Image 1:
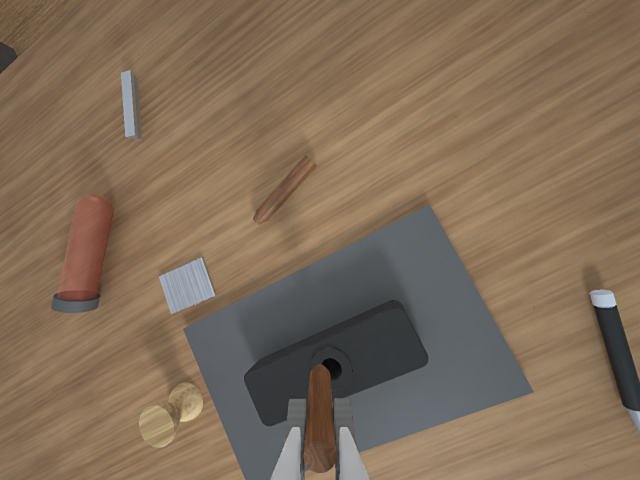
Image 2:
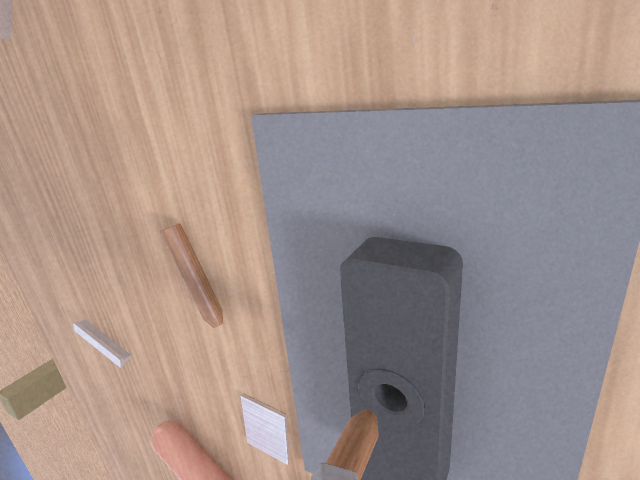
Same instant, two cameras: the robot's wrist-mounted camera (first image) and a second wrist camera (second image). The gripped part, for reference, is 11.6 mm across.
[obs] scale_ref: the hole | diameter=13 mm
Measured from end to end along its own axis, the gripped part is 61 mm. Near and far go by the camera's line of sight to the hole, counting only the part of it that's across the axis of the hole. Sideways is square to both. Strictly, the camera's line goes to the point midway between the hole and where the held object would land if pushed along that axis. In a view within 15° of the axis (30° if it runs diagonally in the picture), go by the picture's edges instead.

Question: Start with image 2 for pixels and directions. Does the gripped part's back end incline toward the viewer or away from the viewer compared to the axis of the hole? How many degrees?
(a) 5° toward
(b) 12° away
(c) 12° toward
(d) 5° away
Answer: c

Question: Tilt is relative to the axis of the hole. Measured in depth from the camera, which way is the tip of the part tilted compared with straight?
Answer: Away from the camera

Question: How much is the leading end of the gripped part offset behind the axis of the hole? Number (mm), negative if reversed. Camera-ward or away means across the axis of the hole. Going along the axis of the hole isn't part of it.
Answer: +5

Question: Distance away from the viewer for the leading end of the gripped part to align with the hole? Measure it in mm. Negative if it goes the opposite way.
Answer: -5
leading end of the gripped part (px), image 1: [320, 370]
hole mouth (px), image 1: [330, 369]
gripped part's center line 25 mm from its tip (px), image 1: [320, 395]
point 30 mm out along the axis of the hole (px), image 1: [321, 397]
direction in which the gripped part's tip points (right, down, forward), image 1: [0.00, 0.01, 1.00]
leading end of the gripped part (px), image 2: [368, 417]
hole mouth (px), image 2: [389, 399]
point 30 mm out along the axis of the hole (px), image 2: [356, 465]
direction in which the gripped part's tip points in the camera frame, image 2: [0.41, -0.23, 0.88]
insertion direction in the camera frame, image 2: [0.49, -0.39, 0.78]
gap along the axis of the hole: 9 mm
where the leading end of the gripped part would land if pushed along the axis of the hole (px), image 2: [377, 401]
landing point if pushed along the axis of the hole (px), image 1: [322, 363]
